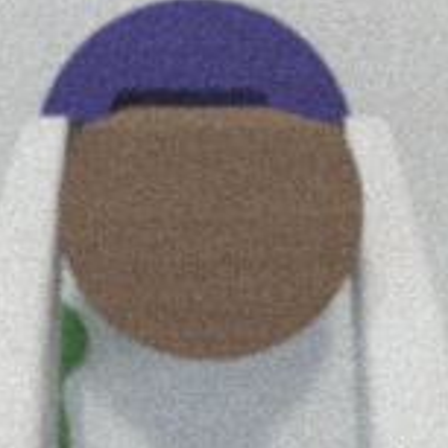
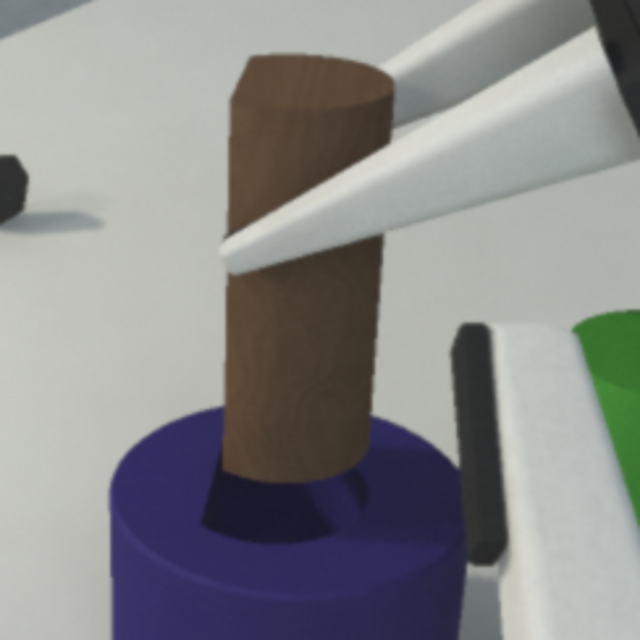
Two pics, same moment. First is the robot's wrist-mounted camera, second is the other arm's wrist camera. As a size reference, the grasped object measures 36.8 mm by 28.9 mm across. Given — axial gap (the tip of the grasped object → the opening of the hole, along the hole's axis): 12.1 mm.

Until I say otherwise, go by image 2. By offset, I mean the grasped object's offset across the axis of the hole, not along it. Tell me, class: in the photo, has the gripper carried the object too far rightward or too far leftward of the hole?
It has carried it too far rightward.
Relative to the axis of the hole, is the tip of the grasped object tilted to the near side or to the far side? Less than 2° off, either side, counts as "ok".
ok
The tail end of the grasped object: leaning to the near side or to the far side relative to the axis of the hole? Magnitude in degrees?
0.3° to the far side
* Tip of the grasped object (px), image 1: [197, 155]
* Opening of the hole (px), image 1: [189, 143]
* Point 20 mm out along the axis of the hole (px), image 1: [190, 151]
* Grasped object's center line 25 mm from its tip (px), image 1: [200, 167]
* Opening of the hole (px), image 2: [271, 488]
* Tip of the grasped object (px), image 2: [281, 436]
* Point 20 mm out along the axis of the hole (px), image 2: [274, 406]
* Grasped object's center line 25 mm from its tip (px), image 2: [286, 330]
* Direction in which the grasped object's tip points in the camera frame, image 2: [-0.01, 0.89, 0.46]
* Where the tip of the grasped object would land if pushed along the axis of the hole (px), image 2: [279, 485]
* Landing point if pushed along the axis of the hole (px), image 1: [196, 150]
